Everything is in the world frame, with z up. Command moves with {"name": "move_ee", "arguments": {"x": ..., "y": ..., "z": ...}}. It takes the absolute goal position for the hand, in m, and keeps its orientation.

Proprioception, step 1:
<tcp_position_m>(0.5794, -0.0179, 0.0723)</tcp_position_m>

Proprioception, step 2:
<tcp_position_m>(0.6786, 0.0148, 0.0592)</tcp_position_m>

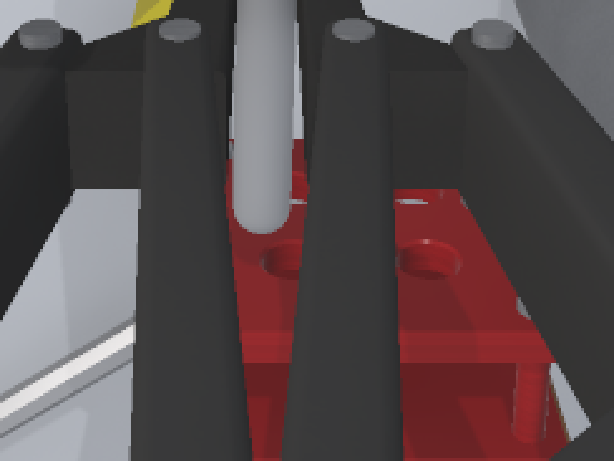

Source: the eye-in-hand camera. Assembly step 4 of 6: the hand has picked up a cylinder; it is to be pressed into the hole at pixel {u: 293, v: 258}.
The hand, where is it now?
(0.6786, 0.0148, 0.0592)
